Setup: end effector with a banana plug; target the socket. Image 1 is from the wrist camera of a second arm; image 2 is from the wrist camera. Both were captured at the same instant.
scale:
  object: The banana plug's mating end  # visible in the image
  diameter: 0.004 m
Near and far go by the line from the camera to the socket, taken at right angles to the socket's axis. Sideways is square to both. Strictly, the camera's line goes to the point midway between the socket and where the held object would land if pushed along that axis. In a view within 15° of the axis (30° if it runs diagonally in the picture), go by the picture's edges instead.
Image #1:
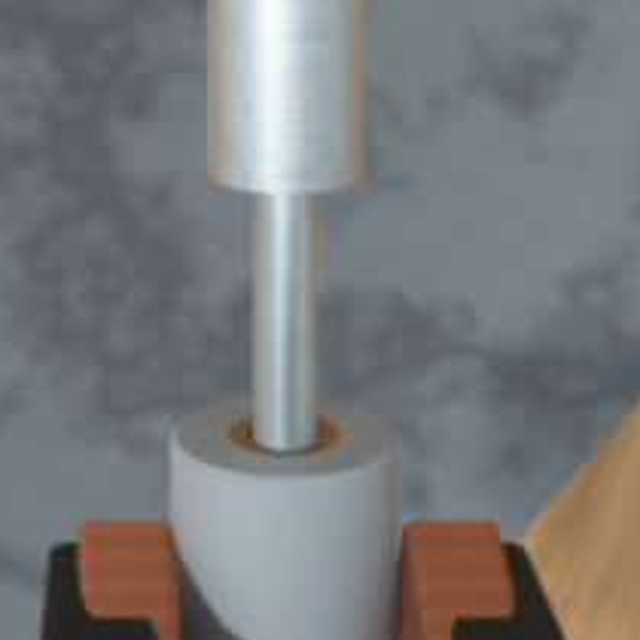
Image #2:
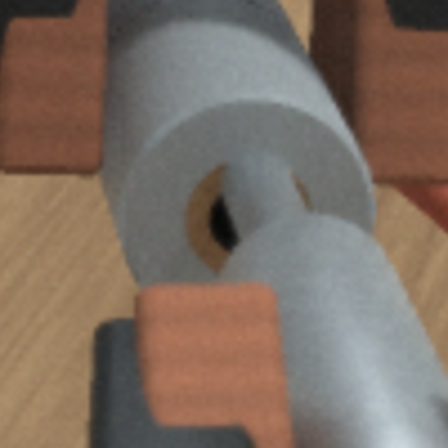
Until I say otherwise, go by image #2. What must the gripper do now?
Shift the banana plug 1.2 mm left and 2.1 mm away from the camera. Then guide it straight in.
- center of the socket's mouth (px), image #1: [283, 434]
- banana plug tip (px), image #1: [285, 446]
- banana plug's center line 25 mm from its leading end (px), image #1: [285, 61]
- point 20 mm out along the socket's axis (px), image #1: [283, 133]
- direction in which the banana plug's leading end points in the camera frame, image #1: [0.02, 0.97, 0.22]
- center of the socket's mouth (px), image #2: [248, 218]
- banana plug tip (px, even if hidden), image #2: [254, 179]
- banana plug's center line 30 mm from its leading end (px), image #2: [347, 399]
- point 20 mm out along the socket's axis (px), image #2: [307, 360]
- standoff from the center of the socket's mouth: 0.2 mm
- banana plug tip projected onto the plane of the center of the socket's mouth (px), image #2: [253, 178]
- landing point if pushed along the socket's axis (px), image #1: [285, 448]
